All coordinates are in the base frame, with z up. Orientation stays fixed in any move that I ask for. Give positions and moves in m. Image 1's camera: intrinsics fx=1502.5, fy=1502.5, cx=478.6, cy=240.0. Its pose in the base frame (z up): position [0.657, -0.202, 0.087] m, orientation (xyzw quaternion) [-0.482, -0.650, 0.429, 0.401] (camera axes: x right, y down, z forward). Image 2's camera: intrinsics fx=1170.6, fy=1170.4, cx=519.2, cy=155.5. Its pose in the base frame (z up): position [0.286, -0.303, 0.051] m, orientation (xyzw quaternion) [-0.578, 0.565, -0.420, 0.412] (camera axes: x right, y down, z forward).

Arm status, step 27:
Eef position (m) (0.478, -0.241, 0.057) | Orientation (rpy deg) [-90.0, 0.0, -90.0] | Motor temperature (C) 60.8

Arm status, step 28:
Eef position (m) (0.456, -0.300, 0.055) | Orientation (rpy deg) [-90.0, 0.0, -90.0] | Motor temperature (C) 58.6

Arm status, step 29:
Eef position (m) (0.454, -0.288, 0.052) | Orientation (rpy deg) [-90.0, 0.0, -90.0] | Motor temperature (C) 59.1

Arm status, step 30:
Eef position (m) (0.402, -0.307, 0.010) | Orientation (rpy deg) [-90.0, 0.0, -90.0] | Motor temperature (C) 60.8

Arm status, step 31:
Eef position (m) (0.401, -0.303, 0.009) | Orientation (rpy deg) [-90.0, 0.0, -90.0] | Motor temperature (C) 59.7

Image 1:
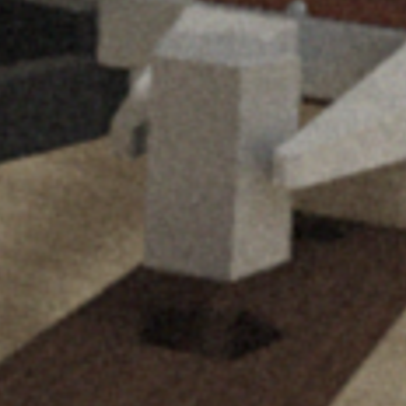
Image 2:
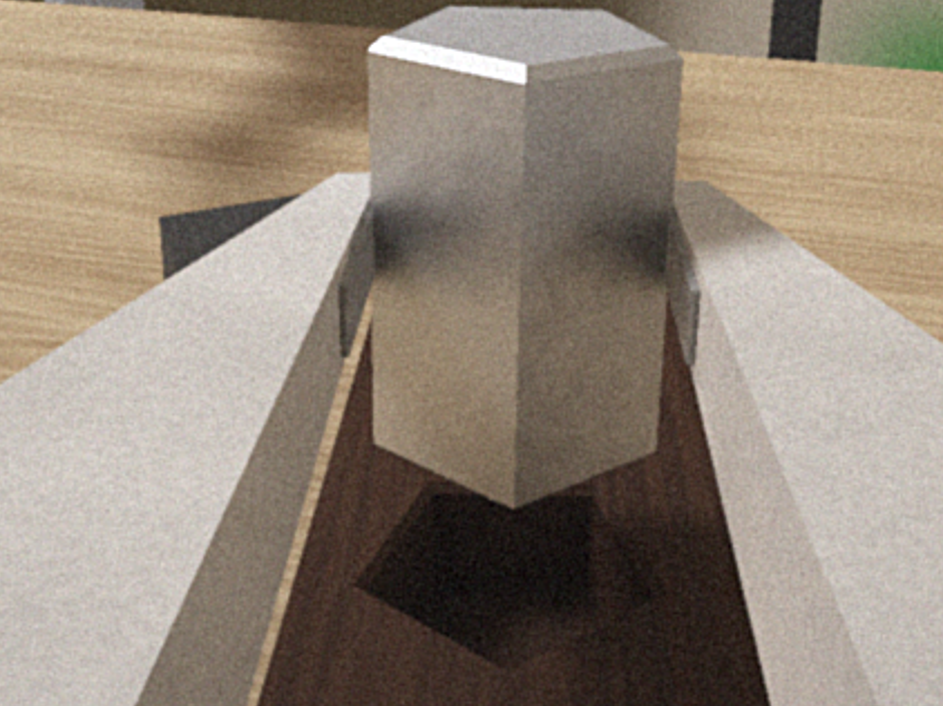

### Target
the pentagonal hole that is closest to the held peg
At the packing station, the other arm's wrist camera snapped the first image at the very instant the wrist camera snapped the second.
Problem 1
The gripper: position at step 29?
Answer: (0.454, -0.288, 0.052)

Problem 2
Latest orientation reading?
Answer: [-90.0, 0.0, -90.0]
